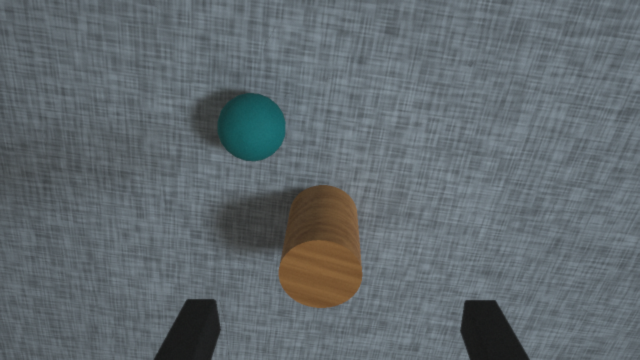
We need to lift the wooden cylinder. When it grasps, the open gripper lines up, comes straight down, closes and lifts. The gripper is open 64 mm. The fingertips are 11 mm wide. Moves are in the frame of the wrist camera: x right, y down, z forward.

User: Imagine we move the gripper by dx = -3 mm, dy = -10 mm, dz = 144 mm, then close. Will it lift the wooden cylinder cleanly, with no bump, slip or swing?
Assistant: Yes

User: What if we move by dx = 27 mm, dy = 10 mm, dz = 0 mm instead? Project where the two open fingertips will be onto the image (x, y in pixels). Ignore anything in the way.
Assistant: [320, 352] and [566, 354]

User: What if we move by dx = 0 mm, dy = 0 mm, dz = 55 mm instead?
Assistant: [250, 272] and [416, 272]

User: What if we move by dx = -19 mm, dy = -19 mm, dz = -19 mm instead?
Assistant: [112, 255] and [400, 255]
